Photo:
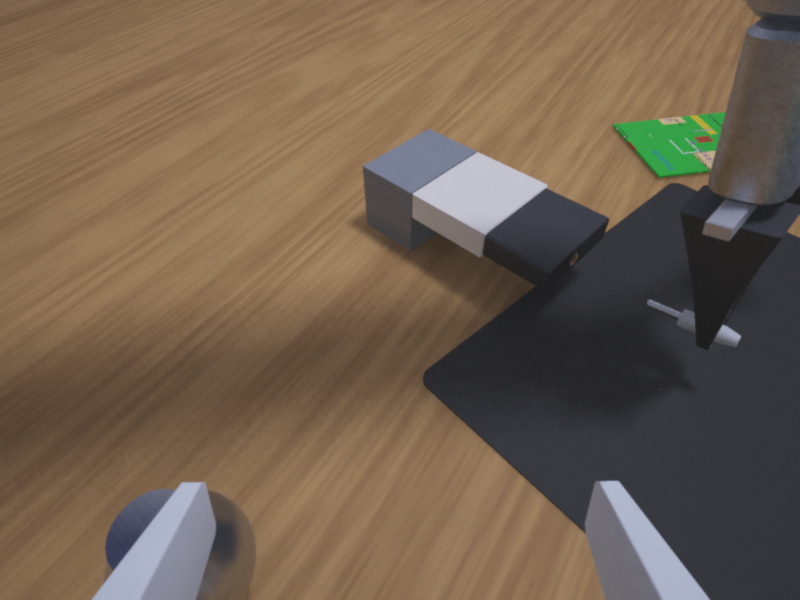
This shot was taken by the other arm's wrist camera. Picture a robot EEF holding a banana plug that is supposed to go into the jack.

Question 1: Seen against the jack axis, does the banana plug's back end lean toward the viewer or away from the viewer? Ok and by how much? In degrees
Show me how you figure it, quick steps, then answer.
If it were straight, the banana plug would be seen about 83° from end-on
It's seen about 77° from end-on
Its back end leans 83 - 77 = 6° toward the viewer, so its leading end points away from the viewer
Final answer: 6° toward
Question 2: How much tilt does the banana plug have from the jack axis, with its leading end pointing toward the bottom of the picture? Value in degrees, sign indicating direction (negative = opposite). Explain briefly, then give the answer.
Leading end at (647, 302)
30 mm back along its center line: (705, 327)
If it were straight, that would be at (703, 332)
The difference has a component of 5.5 px toward the top of the picture
At about 2.05 px/mm, that's 5.5 / 2.05 = 2.7 mm
Its back end leans asin(2.7 / 30) = 5° that way, so its leading end points toward the bottom of the picture
Final answer: 5
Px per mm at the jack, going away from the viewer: 0.5
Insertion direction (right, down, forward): [-0.72, -0.51, 0.48]
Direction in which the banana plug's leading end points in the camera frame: [-0.70, -0.42, 0.58]
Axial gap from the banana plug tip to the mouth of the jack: 44.5 mm
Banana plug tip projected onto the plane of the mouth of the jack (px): (574, 263)
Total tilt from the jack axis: 8°
